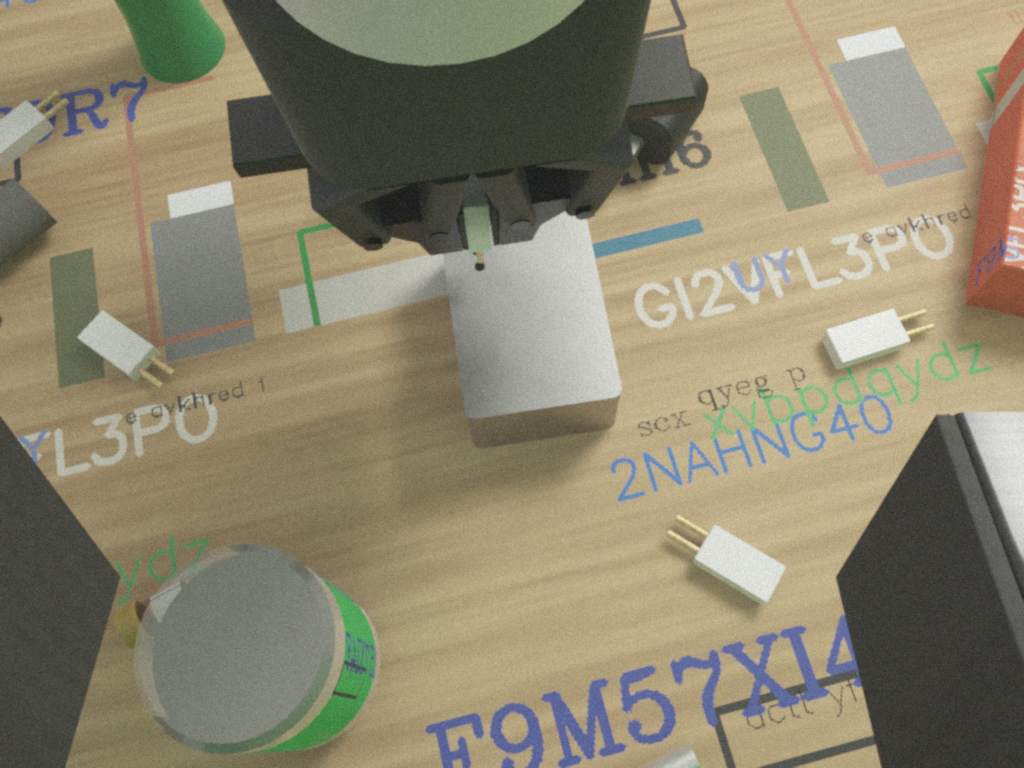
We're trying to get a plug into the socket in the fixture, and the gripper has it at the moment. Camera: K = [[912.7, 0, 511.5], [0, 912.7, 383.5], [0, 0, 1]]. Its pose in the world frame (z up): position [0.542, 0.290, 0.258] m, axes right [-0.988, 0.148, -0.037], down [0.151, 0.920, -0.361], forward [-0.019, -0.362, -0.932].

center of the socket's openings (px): (478, 258)
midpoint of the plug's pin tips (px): (479, 251)
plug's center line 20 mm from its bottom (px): (475, 213)
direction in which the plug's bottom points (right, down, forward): [0.02, 0.36, 0.93]
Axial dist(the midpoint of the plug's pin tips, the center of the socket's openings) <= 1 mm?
no
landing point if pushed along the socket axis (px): (481, 268)
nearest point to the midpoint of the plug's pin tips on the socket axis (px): (475, 241)
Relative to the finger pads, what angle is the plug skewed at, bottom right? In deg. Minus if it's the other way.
-1
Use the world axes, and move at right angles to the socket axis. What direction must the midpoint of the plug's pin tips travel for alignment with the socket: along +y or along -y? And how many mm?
3.5 mm -y
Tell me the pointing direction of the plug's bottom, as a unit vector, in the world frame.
[0.02, 0.00, -1.00]
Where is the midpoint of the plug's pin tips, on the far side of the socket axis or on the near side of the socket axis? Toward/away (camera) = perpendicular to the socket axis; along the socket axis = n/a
near side
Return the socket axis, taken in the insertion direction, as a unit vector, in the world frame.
[0.00, 0.00, -1.00]
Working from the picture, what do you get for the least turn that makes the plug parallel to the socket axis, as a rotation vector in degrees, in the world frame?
[0, 1, 0]
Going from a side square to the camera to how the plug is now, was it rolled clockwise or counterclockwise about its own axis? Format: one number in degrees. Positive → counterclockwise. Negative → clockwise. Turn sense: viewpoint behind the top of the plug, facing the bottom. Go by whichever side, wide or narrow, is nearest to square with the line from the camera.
+3
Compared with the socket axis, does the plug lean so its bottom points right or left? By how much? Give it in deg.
1 degree left
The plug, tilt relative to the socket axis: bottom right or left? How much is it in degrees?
1 degree left
